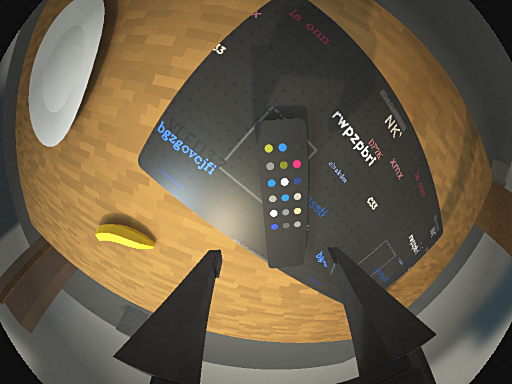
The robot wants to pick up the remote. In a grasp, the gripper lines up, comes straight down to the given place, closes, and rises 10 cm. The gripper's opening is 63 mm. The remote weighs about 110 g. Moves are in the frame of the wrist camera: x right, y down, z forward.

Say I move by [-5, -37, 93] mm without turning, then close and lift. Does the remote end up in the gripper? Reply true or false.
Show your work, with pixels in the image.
Open fingertips: [233, 192] and [290, 192]
Their height above the table: -7 mm
Way in: a finger hits the remote at [295, 198].
Answer: false

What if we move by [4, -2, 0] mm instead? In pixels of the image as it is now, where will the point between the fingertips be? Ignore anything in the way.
[281, 251]

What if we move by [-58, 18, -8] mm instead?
[179, 282]

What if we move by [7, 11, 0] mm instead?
[285, 271]

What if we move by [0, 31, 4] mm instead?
[272, 294]

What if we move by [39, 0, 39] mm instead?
[315, 237]

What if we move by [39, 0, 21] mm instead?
[323, 242]

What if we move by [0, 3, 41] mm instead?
[269, 242]

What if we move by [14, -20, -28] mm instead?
[315, 231]
